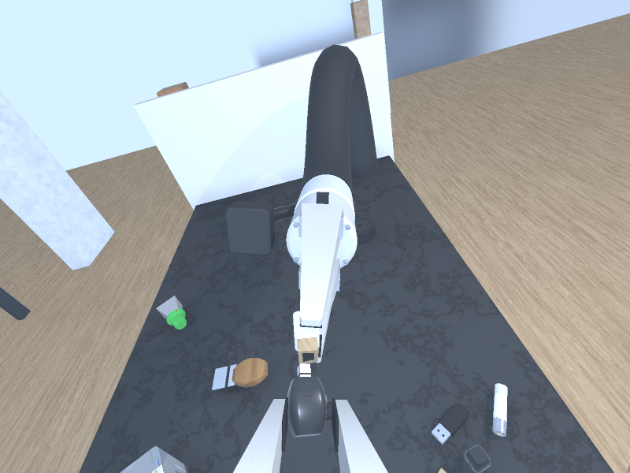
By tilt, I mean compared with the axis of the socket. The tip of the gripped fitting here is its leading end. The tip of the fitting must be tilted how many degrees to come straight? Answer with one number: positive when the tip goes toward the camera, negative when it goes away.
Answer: -14°

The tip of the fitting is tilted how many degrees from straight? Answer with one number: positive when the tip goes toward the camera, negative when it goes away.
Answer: +14°

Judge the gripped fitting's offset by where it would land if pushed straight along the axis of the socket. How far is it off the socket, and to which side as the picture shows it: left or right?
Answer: 2.7 mm to the left

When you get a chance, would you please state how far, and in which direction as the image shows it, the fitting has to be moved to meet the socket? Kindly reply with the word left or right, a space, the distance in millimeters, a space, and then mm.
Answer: right 2.7 mm

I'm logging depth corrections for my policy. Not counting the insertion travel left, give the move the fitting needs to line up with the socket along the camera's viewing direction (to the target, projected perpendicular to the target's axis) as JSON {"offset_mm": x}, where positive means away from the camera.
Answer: {"offset_mm": 13.9}
